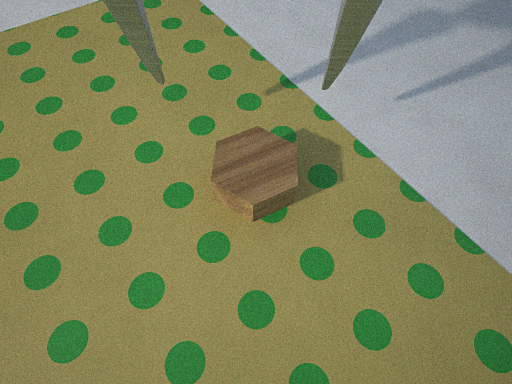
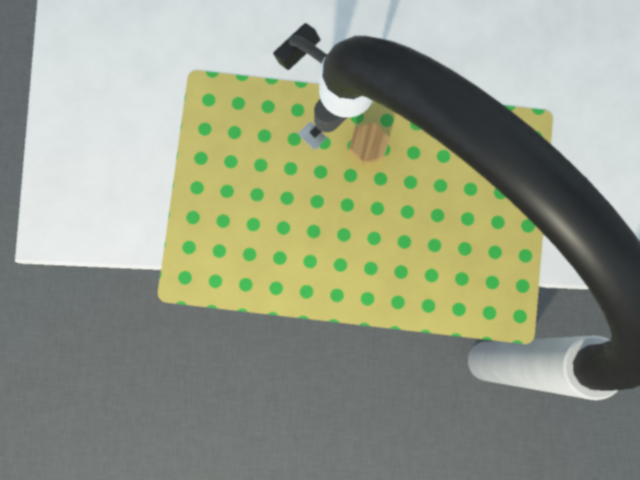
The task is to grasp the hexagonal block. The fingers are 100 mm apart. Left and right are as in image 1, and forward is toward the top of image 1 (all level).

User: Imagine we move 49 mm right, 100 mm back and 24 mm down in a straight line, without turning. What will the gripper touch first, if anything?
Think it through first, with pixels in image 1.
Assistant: Path of the gripper's tip: [242, 85] to [331, 249]
Height above the table: 44 mm to 20 mm
Nothing is in the way.
Answer: Nothing
